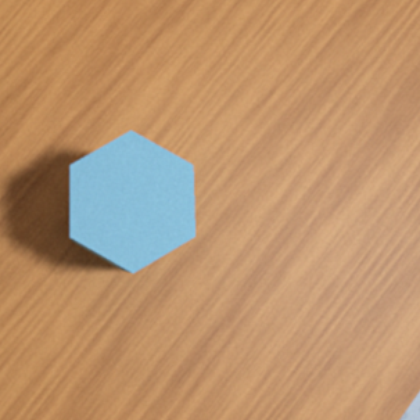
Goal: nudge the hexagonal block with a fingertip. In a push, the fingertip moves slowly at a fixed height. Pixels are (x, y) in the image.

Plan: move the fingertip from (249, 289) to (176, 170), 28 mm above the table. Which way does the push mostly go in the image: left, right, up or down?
up

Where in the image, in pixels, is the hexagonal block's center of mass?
(126, 207)

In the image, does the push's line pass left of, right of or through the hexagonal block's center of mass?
Right of it

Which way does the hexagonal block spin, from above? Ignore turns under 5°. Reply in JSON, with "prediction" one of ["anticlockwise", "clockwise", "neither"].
{"prediction": "anticlockwise"}
